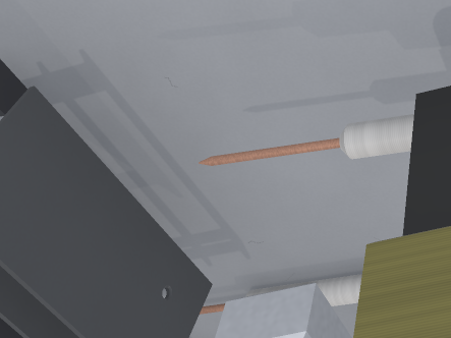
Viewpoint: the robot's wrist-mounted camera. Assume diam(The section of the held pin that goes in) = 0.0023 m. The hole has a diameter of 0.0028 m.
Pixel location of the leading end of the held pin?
(198, 162)
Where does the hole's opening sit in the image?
(167, 292)
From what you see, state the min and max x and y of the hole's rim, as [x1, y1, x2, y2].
[163, 287, 171, 298]
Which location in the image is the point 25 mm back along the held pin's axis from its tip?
(293, 149)
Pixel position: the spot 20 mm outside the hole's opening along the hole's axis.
(229, 282)
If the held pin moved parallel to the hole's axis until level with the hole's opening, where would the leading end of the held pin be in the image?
(101, 185)
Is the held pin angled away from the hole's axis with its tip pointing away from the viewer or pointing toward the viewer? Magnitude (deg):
7° toward
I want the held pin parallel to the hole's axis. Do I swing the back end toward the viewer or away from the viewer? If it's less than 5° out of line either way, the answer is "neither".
toward
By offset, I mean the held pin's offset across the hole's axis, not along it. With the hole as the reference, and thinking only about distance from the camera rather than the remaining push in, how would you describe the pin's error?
Closer to the camera than the target
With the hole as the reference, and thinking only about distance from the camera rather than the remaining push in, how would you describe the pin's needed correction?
Further from the camera
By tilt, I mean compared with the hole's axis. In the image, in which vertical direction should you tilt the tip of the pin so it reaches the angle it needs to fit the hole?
Down
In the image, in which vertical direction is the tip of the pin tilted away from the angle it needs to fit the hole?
Up
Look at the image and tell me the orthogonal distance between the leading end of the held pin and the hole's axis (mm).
36
